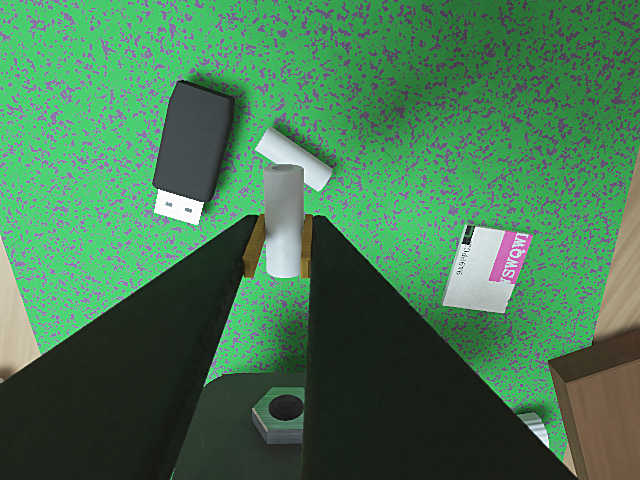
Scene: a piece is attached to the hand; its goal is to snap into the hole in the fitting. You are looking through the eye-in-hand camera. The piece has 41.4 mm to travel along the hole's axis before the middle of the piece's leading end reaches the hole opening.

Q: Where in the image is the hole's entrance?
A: [286, 407]
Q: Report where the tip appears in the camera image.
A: [285, 269]
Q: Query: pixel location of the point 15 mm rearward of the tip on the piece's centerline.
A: [284, 207]
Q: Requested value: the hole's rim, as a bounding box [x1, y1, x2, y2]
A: [268, 394, 304, 420]
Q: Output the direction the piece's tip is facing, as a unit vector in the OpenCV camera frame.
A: [-0.01, 0.93, 0.38]
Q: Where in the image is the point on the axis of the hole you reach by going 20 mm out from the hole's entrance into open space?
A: [285, 344]
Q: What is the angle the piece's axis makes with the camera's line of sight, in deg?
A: 64
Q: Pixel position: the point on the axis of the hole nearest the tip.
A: [284, 267]
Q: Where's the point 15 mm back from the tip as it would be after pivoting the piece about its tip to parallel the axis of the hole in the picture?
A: [284, 207]
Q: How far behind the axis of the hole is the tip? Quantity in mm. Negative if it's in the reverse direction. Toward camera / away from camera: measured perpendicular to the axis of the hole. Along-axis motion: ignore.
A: -0.9
